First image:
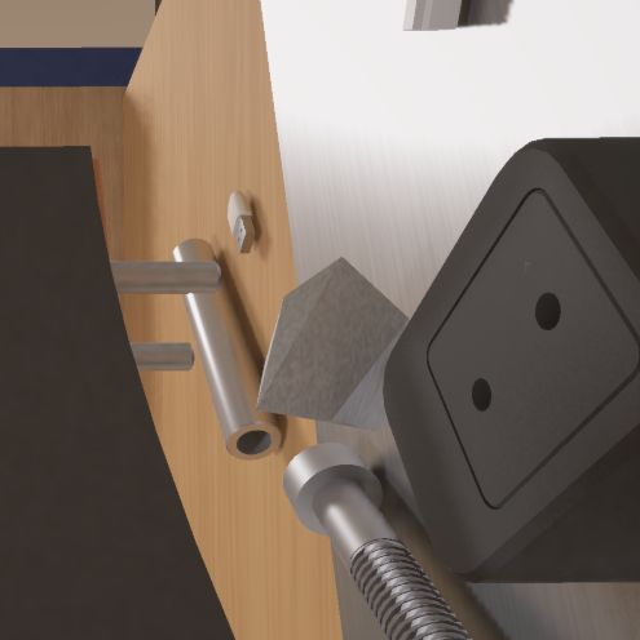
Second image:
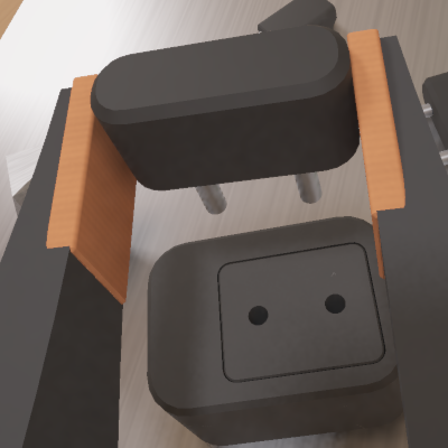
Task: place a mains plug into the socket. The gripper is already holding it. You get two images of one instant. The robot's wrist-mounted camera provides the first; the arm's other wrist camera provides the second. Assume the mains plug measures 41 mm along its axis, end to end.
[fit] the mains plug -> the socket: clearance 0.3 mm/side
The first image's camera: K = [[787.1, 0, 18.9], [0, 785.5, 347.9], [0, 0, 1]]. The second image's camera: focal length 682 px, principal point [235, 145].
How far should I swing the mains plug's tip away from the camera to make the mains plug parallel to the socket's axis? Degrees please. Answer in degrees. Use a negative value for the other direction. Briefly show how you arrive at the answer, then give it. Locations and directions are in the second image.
If it were straight, the mains plug would be seen about 32° from end-on
It's seen about 32° from end-on
Its back end leans 32 - 32 = 0°
Answer: 0
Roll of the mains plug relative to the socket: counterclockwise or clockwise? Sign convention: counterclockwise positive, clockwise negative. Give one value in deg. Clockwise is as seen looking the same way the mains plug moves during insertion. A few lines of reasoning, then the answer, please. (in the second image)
Across its tip, its midline runs from [207, 207] to [321, 193]
Matched to the socket, that would run from [207, 210] to [321, 190]
So it's rolled about 4° clockwise
Answer: -4
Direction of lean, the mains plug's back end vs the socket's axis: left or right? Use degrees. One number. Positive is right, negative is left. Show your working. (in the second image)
Tip at [263, 200]
30 mm back along its center line: [229, 110]
If it were straight, that would be at [228, 110]
The difference has a component of 0.9 px right
At about 6.13 px/mm, that's 0.9 / 6.13 = 0.1 mm
Its back end leans asin(0.1 / 30) = 0° that way
Answer: 0
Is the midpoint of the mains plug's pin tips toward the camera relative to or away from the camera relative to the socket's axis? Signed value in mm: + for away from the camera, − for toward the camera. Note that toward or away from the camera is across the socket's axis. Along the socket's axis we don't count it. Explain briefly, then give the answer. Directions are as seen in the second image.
The second image: tip at [263, 200], socket at [296, 309]
The first image: tip at [204, 319], socket at [512, 355]
Let g be the gap along the axis, d the offset away from the second image's camera, and s the offset to the right in the second image
s ≈ 2.2 mm
In the second image it looks 21.7 mm out along the axis: 0.38 g + 0.92 d - 0.02 s = 21.7
In the first image it looks 37.7 mm out along the axis: 0.85 g + 0.42 d - 0.33 s = 37.7
Solving: g = 42.1 mm, d = 6.2 mm
Answer: 6.2
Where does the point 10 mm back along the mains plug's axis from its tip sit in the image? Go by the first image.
[134, 320]
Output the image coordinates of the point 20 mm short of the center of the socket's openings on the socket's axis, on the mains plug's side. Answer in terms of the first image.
[369, 356]
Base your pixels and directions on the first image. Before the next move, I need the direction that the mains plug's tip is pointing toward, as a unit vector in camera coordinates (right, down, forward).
[1.00, 0.00, 0.01]
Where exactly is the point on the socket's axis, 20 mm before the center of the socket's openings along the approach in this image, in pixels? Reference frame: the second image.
[282, 276]
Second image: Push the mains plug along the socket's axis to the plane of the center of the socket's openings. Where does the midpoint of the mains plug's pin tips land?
[296, 284]
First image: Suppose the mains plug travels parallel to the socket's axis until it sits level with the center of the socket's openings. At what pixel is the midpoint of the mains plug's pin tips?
[497, 317]
